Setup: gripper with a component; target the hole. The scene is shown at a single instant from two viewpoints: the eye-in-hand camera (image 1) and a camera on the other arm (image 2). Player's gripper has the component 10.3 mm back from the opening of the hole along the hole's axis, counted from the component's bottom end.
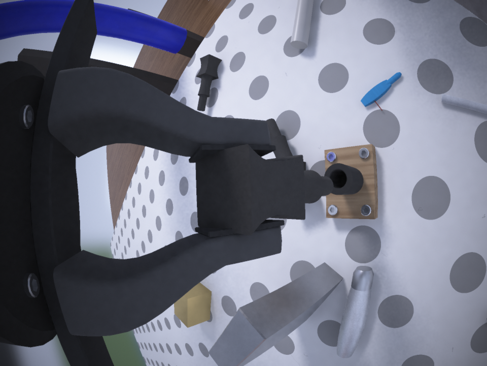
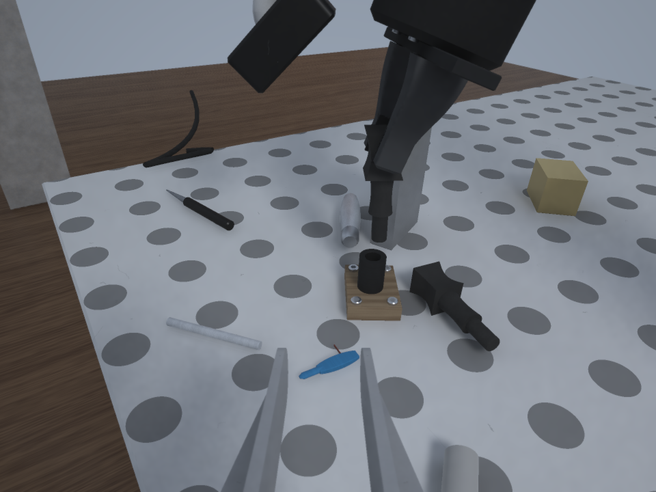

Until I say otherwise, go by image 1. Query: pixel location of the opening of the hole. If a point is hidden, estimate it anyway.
[337, 179]
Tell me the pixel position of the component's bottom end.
[325, 185]
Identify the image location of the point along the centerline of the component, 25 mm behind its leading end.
[301, 187]
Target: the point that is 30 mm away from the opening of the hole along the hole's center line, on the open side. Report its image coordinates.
[312, 175]
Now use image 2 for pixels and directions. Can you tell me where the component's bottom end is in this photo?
[378, 239]
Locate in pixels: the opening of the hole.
[373, 256]
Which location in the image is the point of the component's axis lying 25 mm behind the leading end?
[380, 202]
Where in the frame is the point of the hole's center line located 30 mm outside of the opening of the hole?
[377, 214]
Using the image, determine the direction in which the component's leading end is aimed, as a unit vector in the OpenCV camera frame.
[0.01, 0.86, 0.51]
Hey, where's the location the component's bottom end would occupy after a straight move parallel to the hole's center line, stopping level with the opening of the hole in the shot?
[377, 252]
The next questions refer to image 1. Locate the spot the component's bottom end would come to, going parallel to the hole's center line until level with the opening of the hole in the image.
[332, 186]
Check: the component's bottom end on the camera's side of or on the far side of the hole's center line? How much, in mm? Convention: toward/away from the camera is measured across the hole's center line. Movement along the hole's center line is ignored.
2.7 mm to the far side
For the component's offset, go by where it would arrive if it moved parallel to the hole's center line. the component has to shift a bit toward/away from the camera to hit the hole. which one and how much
toward, 2.7 mm
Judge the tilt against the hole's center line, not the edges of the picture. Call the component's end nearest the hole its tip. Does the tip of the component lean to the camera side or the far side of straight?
It leans to the far side, by 2°.
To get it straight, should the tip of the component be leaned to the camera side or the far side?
Lean it 2° to the camera side.
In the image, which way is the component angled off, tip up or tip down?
Tip up
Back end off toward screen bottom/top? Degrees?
Toward screen bottom, 2°
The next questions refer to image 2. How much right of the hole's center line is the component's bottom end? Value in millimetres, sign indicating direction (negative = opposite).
+2.6
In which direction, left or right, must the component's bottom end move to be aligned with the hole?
Left
